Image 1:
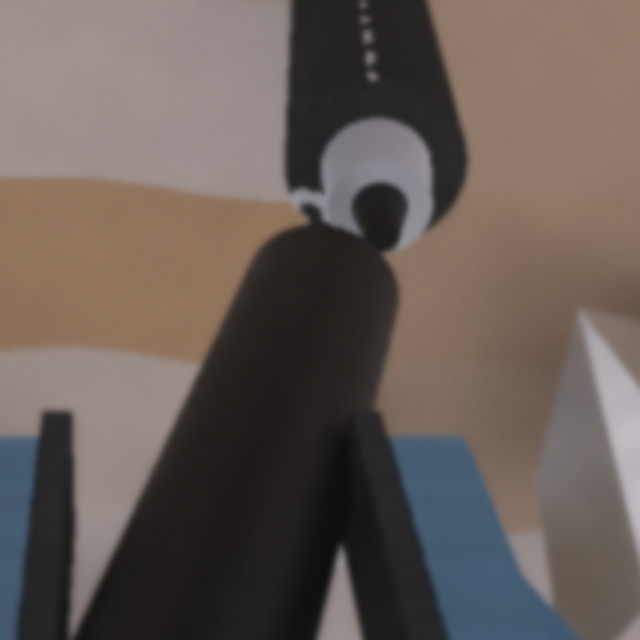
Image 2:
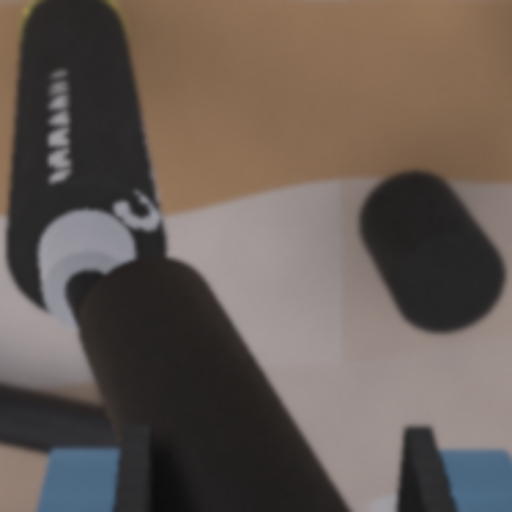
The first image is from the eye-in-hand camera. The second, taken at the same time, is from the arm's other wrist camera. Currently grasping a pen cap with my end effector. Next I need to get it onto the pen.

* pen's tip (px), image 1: [382, 236]
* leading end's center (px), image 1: [321, 292]
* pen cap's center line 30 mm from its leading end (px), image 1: [235, 536]
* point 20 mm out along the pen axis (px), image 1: [397, 374]
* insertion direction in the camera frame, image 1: [0.12, -0.49, 0.87]
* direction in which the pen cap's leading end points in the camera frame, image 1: [0.29, -0.47, 0.84]
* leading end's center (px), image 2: [146, 318]
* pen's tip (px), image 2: [91, 319]
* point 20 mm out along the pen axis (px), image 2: [99, 453]
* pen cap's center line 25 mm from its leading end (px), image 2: [237, 497]
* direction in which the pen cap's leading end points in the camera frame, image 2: [-0.29, -0.48, 0.83]
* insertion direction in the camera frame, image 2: [-0.12, -0.49, 0.86]
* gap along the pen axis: 5 mm
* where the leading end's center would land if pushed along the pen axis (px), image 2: [142, 290]
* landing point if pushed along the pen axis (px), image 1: [321, 262]
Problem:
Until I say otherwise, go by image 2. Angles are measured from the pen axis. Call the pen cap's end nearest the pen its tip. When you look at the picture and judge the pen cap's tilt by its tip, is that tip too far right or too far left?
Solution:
The tip is too far left.
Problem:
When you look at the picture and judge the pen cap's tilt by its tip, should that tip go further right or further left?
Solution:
The tip should go further right.
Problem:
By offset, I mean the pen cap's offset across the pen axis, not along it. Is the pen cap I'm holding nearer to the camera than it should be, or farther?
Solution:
It's nearer than it should be.
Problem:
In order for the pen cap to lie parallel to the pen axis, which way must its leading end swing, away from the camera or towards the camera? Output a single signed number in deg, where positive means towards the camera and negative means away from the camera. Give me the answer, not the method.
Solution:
-0.8
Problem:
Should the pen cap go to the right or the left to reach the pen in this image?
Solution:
The left
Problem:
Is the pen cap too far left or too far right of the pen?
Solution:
right
